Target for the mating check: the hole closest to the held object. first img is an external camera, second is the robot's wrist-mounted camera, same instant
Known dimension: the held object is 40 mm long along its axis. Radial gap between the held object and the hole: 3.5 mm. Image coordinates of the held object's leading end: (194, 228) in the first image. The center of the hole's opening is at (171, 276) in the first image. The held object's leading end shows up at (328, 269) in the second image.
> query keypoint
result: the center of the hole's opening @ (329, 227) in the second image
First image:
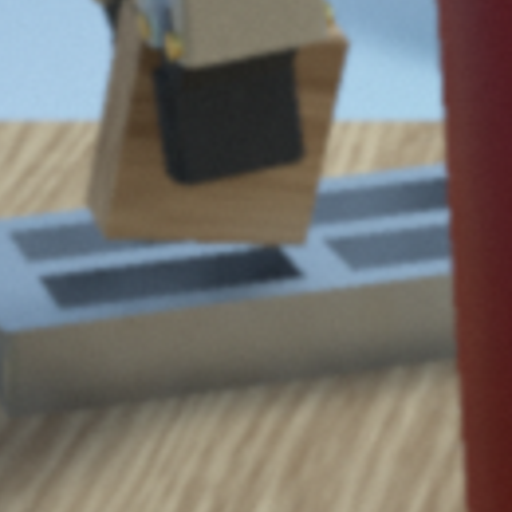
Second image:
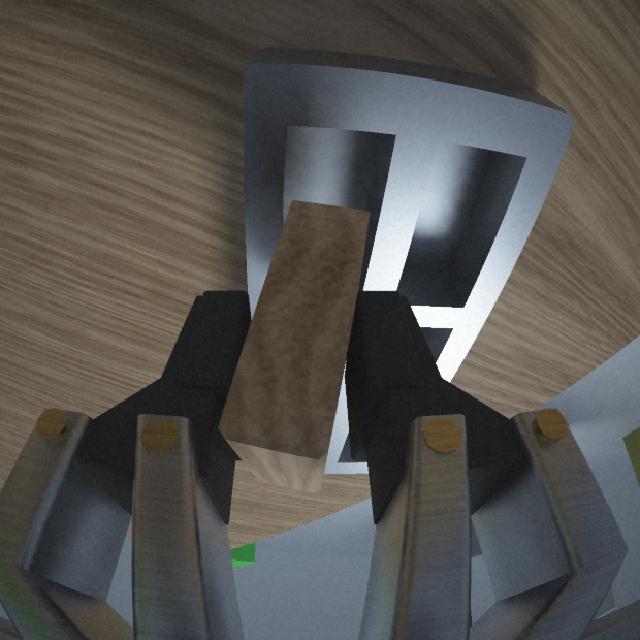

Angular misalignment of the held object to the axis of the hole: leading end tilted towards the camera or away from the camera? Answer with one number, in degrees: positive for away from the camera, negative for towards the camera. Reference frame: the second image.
-10
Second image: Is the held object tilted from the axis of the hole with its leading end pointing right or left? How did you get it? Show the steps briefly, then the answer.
Leading end at (328, 269)
30 mm back along its center line: (295, 414)
If it were straight, that would be at (336, 403)
The difference has a component of 43.8 px left
At about 6.42 px/mm, that's 43.8 / 6.42 = 6.8 mm
Its rear end leans asin(6.8 / 30) = 13° that way, so its leading end points right
=> Right
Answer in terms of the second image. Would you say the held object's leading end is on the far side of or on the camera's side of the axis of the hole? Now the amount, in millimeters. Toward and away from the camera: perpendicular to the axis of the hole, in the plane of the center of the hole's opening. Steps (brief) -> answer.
The second image: leading end at (328, 269), hole at (329, 227)
The first image: leading end at (194, 228), hole at (171, 276)
Let g be the gap along the axis, d the offset away from the second image's camera, and s the offset to the right in the second image
s ≈ -0.9 mm
In the second image it looks 8.4 mm out along the axis: 0.58 g + 0.82 d + 0.01 s = 8.4
In the first image it looks 8.0 mm out along the axis: 0.95 g + 0.11 d + 0.29 s = 8.0
Solving: g = 8.2 mm, d = 4.5 mm
=> Far side, 4.5 mm
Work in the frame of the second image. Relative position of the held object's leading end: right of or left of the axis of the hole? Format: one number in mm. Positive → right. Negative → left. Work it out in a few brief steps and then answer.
Leading end at (328, 269), hole at (329, 227)
Gap along the axis ≈ 8.2 mm
Pushed straight in, it lands at (326, 244)
Its miss has a component of 4.4 px left
Scale that way ≈ 4.76 px/mm
Offset = 4.4 / 4.76 = 0.9 mm
=> -0.9
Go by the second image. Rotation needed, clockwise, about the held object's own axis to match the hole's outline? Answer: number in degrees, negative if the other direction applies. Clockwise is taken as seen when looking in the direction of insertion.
4
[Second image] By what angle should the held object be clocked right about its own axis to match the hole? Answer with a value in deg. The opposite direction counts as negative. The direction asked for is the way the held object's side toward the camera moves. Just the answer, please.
4
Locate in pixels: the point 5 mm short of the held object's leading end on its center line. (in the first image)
(199, 202)
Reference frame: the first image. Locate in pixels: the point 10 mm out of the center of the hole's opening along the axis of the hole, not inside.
(167, 221)
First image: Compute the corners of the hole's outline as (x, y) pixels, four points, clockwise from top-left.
(36, 276), (278, 245), (307, 277), (59, 309)
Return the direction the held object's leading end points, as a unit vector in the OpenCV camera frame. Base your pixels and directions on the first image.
[-0.20, 0.85, 0.49]
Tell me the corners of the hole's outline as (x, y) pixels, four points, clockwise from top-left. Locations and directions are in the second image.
(286, 125), (396, 134), (360, 303), (279, 299)
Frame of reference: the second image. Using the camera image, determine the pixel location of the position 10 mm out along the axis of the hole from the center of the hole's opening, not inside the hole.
(332, 258)
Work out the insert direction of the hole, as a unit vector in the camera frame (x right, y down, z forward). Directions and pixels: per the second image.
[0.00, -0.72, 0.70]
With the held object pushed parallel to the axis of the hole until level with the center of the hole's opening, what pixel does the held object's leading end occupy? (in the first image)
(197, 273)
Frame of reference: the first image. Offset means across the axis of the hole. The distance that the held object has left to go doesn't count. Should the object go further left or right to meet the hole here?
left
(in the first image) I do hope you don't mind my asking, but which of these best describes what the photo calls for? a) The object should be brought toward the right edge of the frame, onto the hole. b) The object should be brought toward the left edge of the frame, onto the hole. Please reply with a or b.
b
